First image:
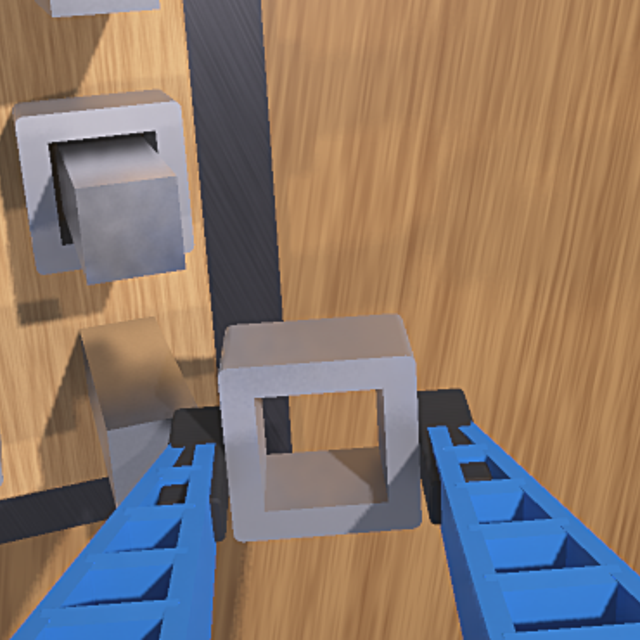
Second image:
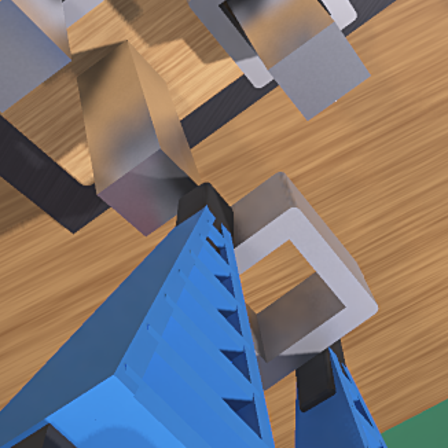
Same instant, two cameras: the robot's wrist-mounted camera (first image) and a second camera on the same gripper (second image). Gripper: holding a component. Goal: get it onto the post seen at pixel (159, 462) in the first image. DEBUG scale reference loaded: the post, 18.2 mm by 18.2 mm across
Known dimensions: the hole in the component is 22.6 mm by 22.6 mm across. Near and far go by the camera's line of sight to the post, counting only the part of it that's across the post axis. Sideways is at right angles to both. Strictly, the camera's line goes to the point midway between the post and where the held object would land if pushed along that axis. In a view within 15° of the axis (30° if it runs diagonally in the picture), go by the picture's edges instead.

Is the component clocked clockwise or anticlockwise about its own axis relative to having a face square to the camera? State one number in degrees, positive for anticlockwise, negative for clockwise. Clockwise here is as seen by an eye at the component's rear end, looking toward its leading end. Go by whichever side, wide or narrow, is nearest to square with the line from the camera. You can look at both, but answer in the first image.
0.0
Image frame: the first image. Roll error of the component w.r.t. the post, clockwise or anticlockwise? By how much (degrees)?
0.4° anticlockwise
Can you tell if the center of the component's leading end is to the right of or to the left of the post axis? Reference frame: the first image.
right
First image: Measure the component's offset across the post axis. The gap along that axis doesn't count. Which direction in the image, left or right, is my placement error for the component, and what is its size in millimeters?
Right, 33 mm
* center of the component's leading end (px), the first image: (319, 399)
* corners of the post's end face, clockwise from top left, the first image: (106, 431), (200, 411), (208, 492), (117, 513)
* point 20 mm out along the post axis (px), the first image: (178, 516)
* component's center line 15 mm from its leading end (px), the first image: (321, 436)
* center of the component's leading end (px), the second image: (265, 258)
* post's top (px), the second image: (152, 194)
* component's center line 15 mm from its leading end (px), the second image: (274, 290)
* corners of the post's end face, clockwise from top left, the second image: (96, 194), (160, 148), (206, 193), (145, 237)
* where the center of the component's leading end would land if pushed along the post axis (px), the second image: (258, 241)
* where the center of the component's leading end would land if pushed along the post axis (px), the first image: (308, 385)
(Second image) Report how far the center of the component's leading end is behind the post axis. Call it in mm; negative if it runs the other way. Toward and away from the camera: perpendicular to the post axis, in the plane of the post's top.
26
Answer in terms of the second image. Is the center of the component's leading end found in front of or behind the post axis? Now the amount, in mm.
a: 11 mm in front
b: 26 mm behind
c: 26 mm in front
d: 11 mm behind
b
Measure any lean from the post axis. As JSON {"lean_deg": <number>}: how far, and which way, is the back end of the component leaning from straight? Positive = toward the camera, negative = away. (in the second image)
{"lean_deg": 16.2}
